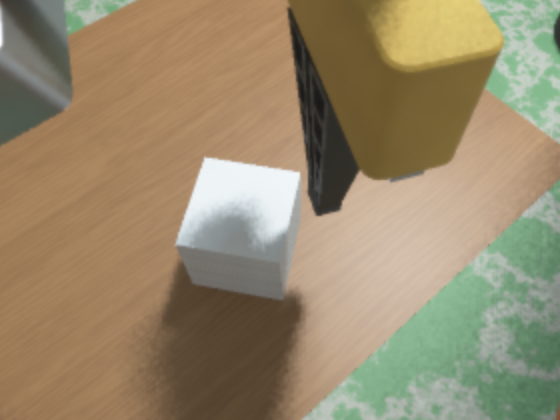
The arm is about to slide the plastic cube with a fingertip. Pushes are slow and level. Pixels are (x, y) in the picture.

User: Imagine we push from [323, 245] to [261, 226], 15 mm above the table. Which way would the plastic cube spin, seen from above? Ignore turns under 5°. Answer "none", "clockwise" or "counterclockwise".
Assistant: counterclockwise

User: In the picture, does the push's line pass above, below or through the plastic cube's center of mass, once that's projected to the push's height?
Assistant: Above it

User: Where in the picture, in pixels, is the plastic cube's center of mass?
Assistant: [244, 230]

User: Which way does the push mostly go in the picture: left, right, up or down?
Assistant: left
